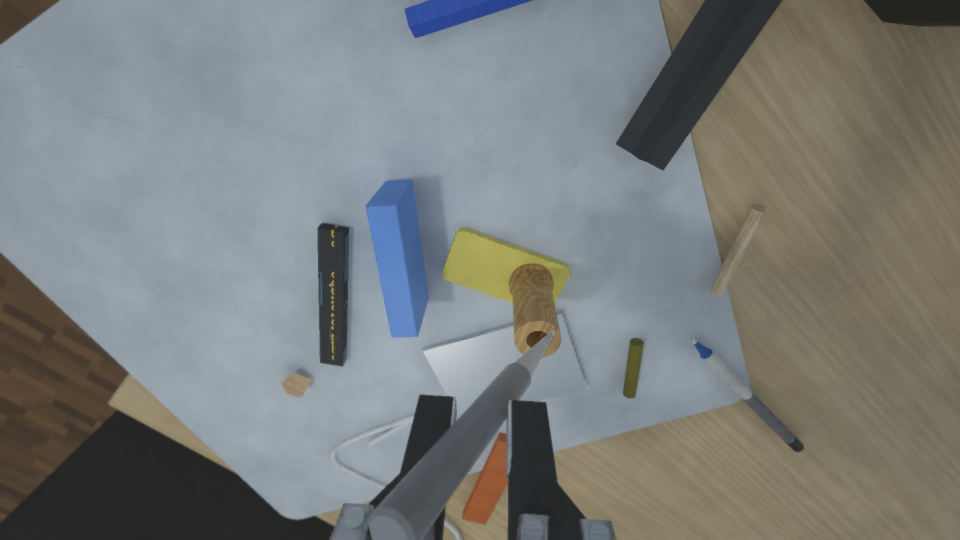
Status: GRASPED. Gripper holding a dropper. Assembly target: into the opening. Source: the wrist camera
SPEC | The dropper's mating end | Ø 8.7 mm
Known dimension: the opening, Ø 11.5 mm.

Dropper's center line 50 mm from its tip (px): (519, 373)
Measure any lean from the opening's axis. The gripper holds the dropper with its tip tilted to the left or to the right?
The tip is tilted to the right.
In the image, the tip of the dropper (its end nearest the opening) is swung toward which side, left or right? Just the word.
right
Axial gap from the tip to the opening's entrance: 10 mm
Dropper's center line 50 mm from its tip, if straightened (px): (567, 416)
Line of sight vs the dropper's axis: 22°
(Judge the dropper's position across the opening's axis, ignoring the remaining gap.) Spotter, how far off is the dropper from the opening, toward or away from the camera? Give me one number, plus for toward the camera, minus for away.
+11 mm
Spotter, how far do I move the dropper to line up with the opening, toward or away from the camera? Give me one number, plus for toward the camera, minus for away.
-11 mm
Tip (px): (552, 332)
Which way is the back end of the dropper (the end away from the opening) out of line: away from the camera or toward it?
Toward it
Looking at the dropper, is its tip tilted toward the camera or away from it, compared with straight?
away
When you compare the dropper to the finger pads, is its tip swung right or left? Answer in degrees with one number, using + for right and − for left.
21
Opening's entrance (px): (537, 340)
